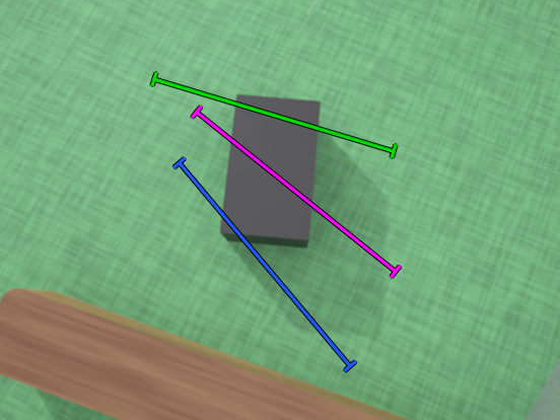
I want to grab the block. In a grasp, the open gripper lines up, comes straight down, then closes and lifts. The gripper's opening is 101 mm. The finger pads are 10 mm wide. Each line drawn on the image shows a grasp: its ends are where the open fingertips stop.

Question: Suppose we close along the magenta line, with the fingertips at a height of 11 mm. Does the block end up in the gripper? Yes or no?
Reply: Yes
